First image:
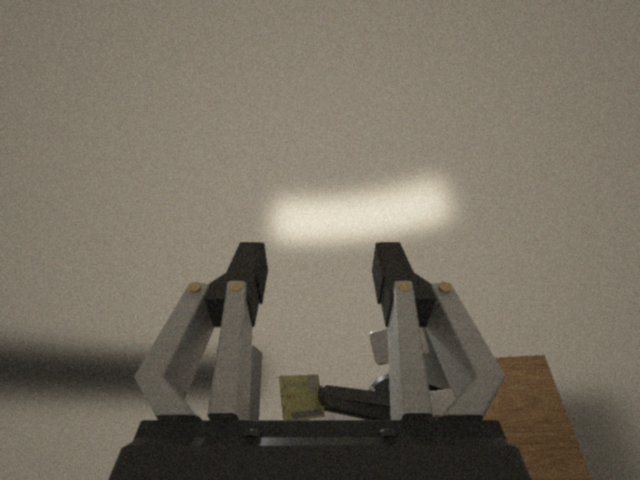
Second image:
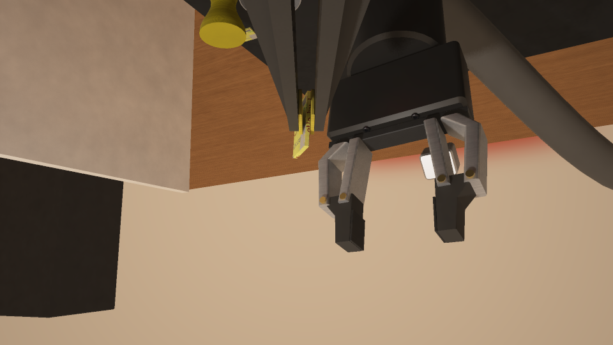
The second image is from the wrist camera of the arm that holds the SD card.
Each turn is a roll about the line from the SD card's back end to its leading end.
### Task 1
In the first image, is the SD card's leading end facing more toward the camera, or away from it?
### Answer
toward

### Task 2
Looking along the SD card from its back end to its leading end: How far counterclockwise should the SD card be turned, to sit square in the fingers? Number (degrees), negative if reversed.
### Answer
4

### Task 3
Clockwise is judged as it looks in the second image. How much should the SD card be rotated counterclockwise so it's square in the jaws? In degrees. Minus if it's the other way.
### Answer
4

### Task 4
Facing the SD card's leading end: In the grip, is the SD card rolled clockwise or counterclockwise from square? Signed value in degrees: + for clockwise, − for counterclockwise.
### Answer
-4
